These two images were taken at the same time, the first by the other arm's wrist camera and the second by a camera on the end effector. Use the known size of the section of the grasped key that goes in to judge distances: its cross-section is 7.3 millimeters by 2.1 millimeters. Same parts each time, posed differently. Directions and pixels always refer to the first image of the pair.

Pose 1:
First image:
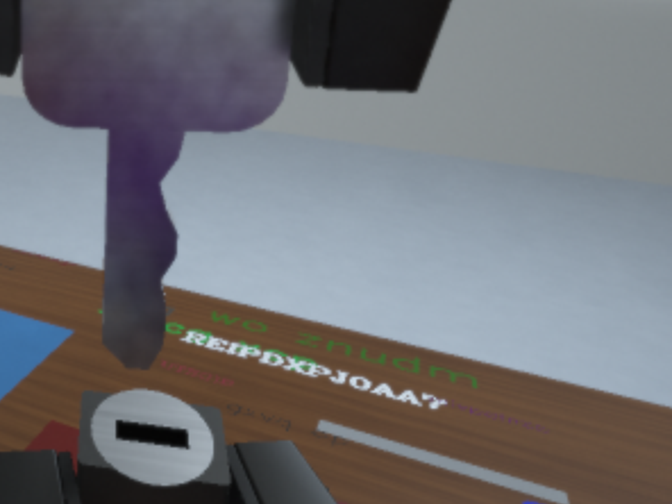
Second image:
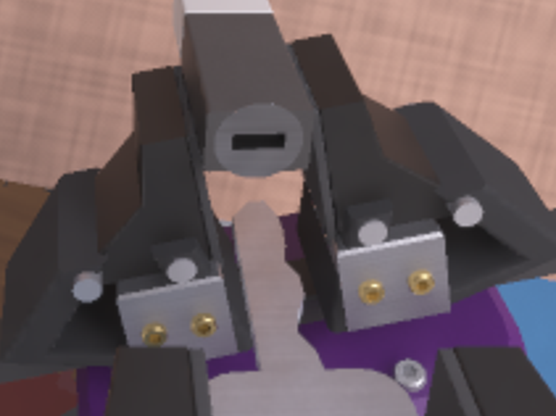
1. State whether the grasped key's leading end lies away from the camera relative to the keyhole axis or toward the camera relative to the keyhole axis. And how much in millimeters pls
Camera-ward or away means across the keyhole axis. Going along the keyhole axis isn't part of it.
toward, 2.3 mm

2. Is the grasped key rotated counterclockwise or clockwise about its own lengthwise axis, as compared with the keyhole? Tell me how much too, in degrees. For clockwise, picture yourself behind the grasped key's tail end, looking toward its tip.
counterclockwise, 2°

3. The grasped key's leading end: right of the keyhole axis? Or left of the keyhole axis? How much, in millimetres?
left, 2.3 mm

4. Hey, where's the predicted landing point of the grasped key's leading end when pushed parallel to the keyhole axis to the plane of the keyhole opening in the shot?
(129, 446)

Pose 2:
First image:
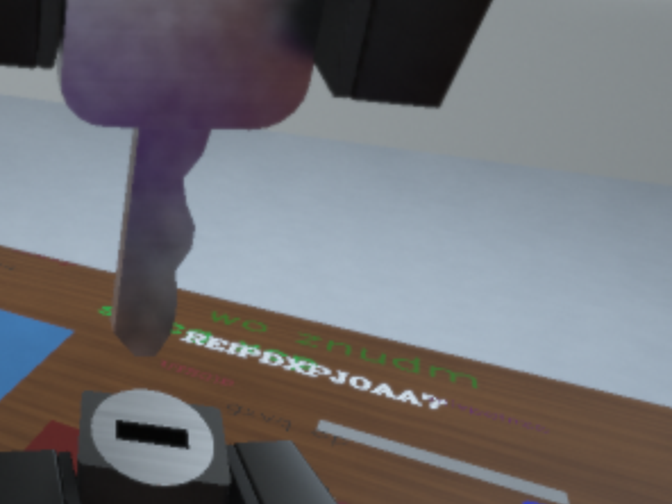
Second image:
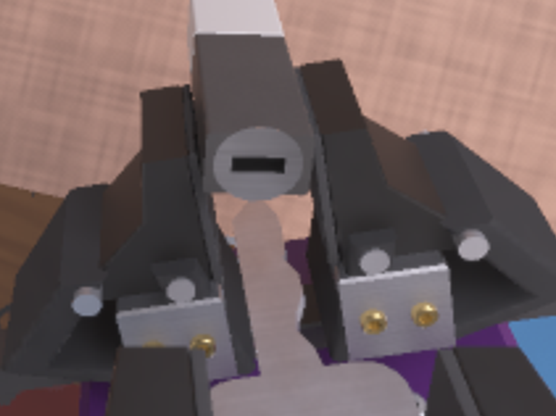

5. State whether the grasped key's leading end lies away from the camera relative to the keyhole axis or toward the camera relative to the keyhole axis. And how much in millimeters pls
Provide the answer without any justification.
away, 0.9 mm

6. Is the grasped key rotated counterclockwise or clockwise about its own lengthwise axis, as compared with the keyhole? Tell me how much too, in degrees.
counterclockwise, 11°

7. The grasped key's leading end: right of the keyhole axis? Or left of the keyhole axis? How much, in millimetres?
left, 1.8 mm

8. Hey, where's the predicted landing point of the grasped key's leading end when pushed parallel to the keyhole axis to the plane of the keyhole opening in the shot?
(135, 424)

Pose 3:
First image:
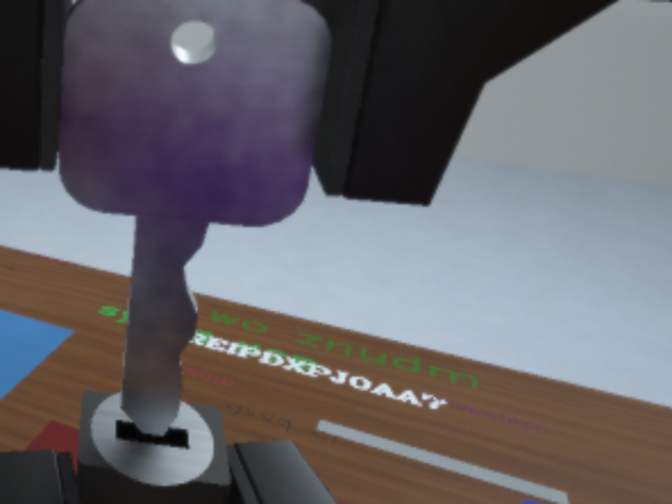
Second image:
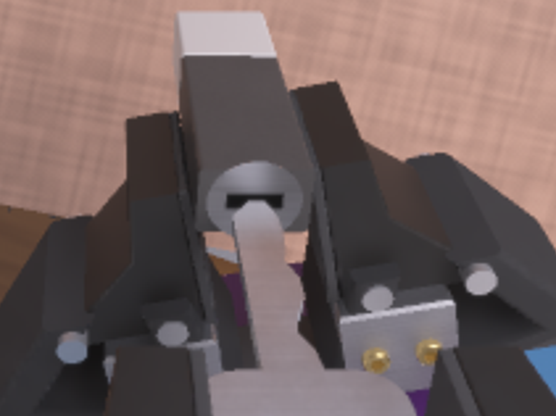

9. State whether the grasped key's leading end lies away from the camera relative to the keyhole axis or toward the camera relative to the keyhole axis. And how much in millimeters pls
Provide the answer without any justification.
0.0 mm

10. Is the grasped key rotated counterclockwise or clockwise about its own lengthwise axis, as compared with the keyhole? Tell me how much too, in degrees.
0°

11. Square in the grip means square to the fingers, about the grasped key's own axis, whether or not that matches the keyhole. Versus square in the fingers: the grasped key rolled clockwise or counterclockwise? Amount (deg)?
0°

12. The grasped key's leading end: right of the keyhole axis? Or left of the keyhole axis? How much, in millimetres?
0.0 mm

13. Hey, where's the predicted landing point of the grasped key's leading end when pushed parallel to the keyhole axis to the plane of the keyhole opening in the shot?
(151, 434)

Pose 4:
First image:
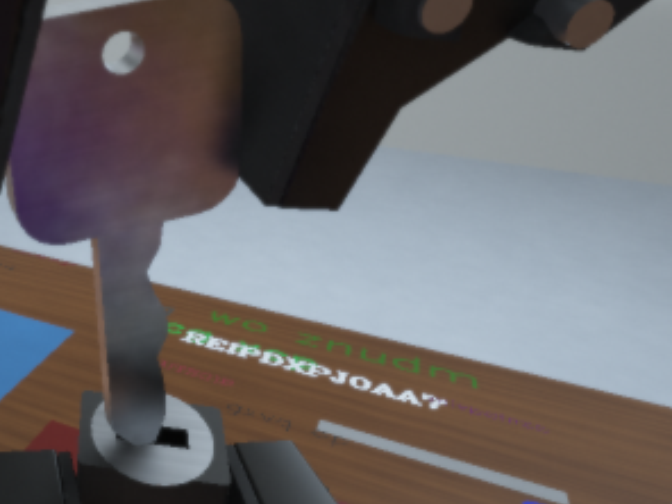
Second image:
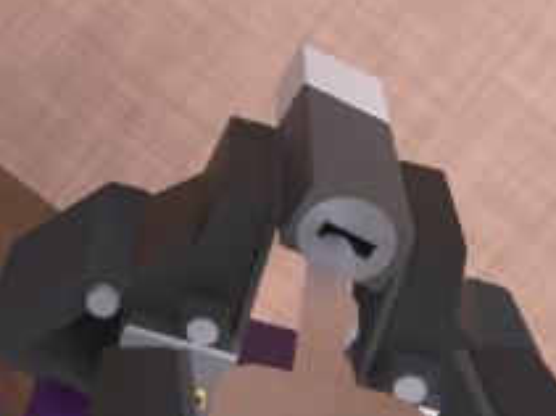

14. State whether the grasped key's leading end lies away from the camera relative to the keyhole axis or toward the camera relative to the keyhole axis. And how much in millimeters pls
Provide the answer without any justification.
toward, 0.9 mm

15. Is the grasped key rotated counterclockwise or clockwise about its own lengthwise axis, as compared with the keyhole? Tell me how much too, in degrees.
counterclockwise, 23°

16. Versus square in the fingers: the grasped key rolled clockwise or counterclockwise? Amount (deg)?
clockwise, 1°

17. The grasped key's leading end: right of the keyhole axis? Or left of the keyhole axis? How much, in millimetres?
left, 1.0 mm

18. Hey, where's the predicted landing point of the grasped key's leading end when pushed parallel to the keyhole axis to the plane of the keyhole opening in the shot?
(141, 438)
